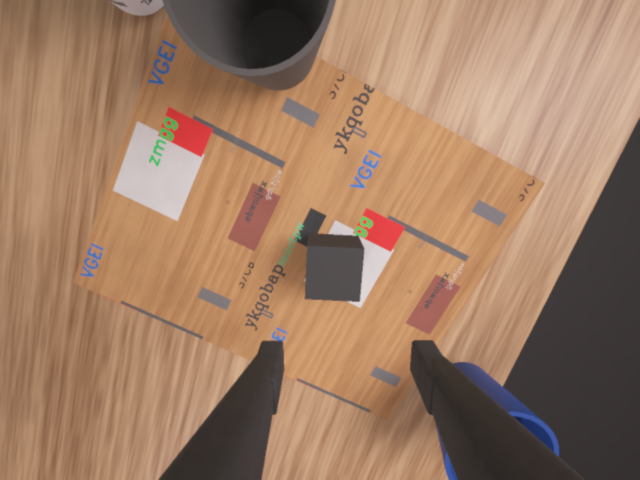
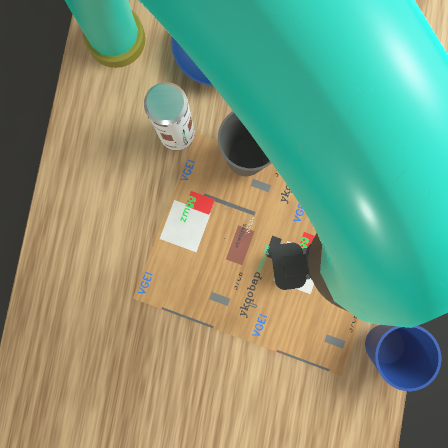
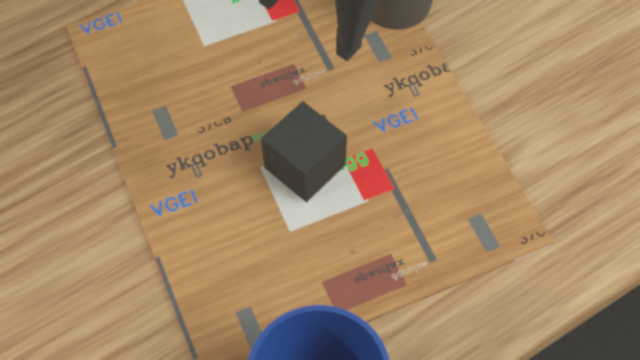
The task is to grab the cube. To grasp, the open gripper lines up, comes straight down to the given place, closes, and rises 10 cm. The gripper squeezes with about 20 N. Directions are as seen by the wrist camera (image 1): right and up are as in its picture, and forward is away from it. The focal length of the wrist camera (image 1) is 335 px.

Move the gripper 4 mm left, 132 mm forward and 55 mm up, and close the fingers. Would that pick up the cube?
No

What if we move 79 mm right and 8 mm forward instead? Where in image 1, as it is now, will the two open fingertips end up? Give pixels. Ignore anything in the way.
(472, 349) and (591, 349)

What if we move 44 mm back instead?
(266, 412) and (454, 412)
